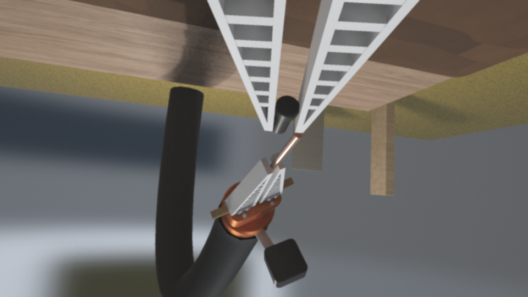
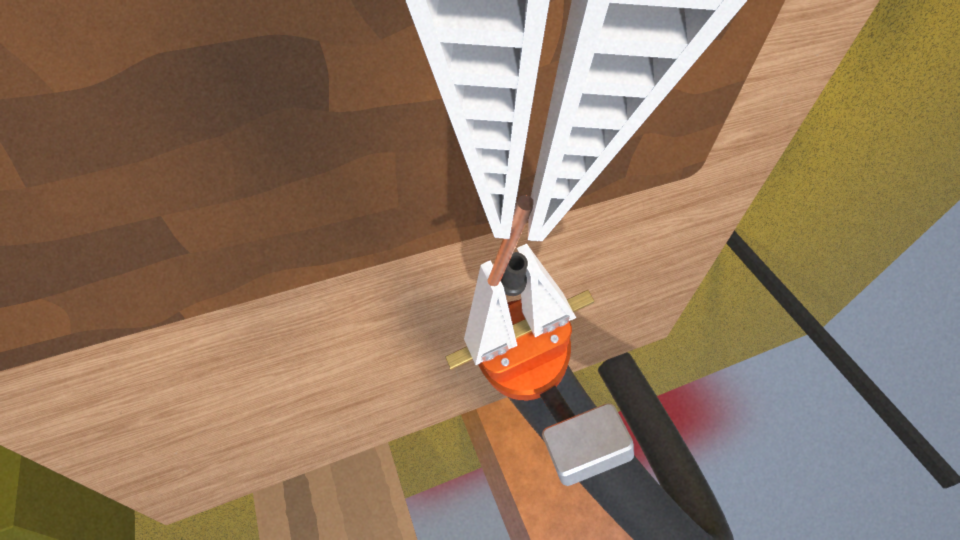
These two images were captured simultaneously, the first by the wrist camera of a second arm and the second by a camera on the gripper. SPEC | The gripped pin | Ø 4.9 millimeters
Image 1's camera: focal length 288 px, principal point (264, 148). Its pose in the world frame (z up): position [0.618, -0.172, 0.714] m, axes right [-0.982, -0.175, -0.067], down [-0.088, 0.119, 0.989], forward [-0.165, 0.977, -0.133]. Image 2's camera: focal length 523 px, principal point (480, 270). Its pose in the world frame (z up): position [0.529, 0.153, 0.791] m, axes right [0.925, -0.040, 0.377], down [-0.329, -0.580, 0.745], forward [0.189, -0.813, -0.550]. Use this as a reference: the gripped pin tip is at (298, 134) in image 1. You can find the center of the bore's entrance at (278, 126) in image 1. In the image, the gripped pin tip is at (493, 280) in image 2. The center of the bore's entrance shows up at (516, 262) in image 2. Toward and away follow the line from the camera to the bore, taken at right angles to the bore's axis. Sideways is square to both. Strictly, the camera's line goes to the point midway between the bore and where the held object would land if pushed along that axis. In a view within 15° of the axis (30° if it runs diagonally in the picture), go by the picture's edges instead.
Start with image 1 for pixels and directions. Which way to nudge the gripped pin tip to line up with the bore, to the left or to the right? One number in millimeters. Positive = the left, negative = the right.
12.0
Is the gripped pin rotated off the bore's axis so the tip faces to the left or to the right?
right
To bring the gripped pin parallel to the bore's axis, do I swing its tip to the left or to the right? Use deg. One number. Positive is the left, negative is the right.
4
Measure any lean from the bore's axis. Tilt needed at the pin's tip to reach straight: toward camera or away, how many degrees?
Toward, 4°
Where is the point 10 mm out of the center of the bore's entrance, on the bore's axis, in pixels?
(275, 133)
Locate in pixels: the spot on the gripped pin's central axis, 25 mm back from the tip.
(285, 151)
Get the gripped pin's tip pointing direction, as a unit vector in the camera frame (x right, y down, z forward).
[0.24, -0.39, -0.89]
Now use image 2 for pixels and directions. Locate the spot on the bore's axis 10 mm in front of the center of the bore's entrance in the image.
(518, 252)
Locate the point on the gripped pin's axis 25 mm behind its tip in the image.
(503, 256)
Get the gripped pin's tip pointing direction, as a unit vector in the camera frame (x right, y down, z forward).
[-0.12, 0.36, 0.92]
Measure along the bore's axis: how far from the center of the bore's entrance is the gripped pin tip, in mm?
0.4 mm
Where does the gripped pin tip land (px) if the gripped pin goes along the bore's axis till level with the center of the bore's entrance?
(493, 281)
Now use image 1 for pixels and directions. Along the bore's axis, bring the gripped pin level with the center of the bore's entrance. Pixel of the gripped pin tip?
(298, 134)
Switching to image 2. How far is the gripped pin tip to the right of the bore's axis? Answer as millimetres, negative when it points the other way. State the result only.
-7.7
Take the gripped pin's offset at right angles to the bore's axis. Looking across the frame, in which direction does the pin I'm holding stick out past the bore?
To the left.
